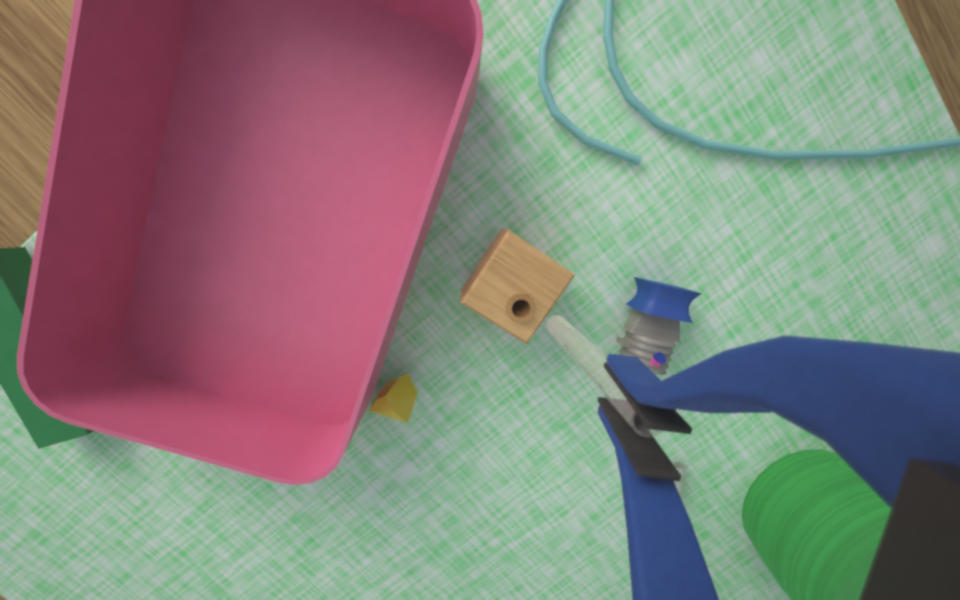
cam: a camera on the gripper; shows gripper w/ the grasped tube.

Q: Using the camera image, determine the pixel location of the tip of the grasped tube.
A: [556, 324]
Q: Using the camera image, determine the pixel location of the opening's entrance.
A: [521, 308]
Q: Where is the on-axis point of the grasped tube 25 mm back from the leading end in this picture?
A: [572, 341]
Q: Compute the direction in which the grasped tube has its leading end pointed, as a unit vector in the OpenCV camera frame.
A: [-0.05, -0.18, 0.98]
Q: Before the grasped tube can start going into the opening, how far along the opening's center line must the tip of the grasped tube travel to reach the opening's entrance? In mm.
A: 22.8 mm
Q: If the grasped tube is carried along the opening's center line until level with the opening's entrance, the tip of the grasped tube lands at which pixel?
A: [544, 312]
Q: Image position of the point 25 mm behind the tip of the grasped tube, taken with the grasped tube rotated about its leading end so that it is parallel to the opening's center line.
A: [572, 342]
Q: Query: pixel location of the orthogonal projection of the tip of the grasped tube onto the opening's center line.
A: [529, 320]
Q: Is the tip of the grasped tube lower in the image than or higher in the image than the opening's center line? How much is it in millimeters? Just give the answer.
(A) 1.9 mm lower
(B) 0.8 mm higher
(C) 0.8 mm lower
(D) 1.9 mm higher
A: A
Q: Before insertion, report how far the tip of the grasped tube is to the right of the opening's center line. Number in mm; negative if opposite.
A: 11.5
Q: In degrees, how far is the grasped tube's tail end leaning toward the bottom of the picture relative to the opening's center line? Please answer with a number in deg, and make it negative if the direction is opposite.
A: -1
